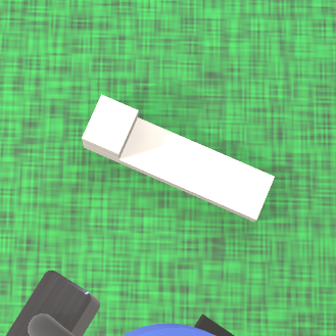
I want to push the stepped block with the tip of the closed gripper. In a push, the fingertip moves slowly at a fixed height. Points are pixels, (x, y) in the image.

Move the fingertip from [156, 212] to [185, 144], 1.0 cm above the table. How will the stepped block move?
It slides, and turns counterclockwise by about 30° (seen from above).
